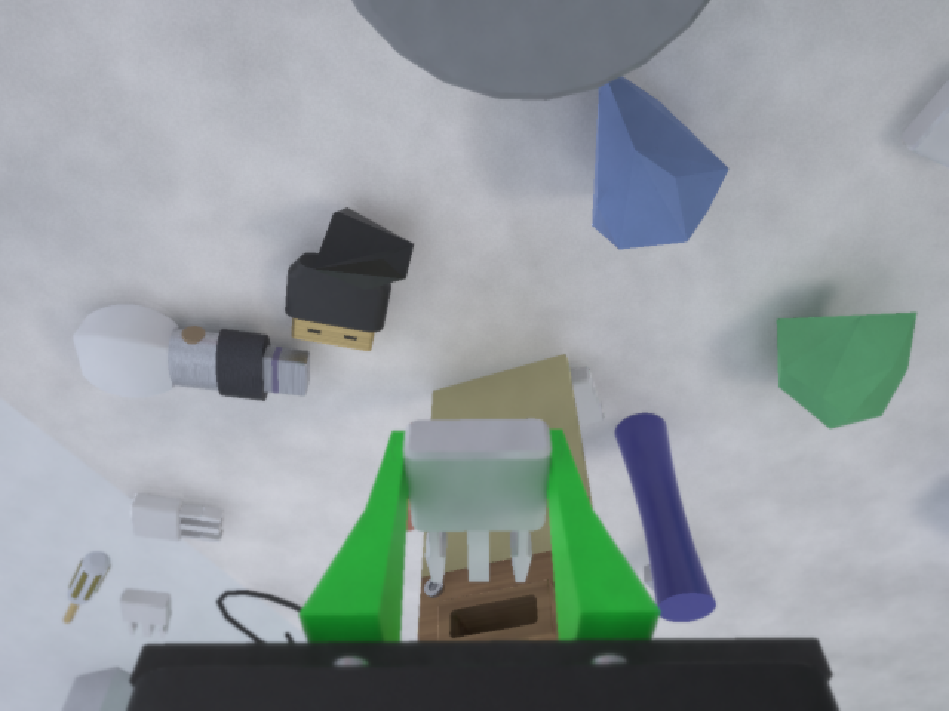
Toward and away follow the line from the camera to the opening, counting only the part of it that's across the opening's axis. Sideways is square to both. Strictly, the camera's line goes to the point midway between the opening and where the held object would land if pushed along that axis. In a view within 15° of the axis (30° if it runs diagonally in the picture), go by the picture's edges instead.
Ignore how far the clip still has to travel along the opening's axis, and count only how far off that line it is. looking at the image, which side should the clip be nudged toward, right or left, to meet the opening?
left
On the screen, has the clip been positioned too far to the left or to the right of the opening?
It has been positioned too far to the right.
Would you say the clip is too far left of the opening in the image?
No
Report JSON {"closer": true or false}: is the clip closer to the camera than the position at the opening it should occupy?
{"closer": true}
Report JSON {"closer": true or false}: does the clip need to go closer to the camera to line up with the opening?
{"closer": false}
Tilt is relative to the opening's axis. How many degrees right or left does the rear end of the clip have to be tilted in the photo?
18° left.
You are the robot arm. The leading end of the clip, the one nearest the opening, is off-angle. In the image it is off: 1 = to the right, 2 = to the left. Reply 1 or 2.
2
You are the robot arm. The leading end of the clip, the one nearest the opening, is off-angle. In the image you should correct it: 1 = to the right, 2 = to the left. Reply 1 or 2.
1
